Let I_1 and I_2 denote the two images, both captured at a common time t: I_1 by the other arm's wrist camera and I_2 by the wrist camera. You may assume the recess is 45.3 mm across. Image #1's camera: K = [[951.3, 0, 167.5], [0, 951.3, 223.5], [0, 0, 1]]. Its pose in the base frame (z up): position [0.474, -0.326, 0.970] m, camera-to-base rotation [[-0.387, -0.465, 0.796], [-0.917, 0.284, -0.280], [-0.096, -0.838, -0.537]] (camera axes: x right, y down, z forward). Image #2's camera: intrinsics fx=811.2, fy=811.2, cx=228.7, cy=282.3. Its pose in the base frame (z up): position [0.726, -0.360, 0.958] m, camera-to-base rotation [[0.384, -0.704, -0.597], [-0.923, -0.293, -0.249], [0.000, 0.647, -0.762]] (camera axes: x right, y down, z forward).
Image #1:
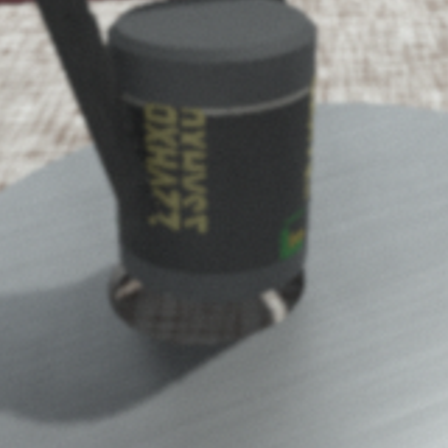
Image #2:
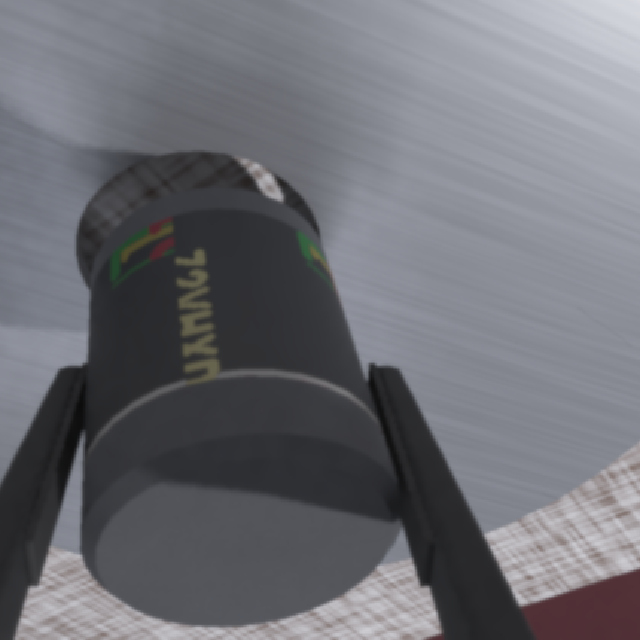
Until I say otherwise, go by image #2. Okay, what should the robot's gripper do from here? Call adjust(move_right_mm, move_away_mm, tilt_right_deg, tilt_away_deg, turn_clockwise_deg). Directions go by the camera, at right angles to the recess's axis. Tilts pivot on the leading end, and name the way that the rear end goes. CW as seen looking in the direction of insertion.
adjust(-2.1, -0.7, -6, 1, 0)
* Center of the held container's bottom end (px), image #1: (212, 257)
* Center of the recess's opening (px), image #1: (205, 280)
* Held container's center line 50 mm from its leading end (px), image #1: (211, 42)
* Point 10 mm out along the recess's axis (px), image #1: (202, 244)
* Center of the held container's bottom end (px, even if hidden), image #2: (209, 279)
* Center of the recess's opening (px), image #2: (199, 257)
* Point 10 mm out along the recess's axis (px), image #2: (197, 293)
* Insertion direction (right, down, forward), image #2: [0.00, -0.65, 0.76]
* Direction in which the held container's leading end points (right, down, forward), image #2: [-0.10, -0.64, 0.76]
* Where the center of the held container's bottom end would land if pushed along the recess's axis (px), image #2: (210, 260)
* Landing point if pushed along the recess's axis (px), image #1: (214, 277)
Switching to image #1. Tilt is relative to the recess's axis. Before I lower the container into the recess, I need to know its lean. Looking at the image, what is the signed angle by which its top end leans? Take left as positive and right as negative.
-4°
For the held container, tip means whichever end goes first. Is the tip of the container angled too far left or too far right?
Too far left
